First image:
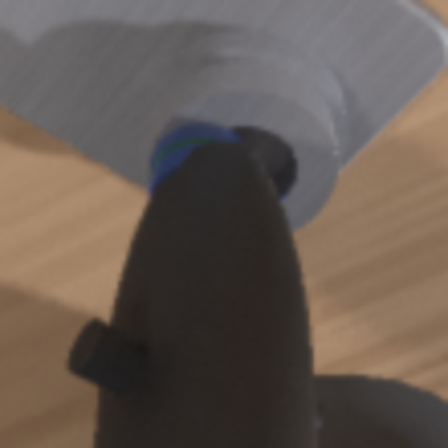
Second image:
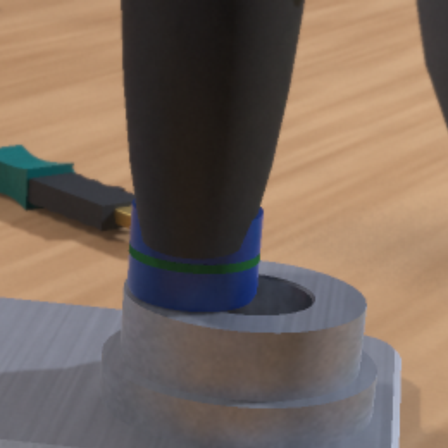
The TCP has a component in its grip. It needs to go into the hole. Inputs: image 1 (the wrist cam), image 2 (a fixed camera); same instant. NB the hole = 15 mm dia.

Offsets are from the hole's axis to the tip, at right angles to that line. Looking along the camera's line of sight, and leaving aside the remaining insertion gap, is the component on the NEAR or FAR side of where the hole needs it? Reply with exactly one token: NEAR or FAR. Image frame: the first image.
NEAR
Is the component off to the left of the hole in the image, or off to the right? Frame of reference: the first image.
It's off to the left.
